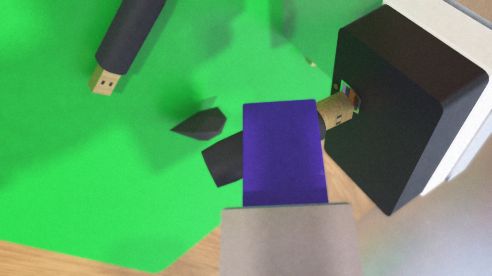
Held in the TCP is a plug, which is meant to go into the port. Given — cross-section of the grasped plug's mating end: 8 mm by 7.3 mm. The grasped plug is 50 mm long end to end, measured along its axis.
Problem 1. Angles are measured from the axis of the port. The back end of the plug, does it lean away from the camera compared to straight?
Yes
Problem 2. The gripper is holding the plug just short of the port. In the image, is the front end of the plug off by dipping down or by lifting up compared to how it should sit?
down
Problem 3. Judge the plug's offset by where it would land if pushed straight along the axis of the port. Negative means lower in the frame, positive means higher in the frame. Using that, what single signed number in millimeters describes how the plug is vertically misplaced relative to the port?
-1.6 mm
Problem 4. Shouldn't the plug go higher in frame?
Yes
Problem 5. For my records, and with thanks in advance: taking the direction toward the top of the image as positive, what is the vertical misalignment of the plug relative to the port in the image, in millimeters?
-1.6 mm
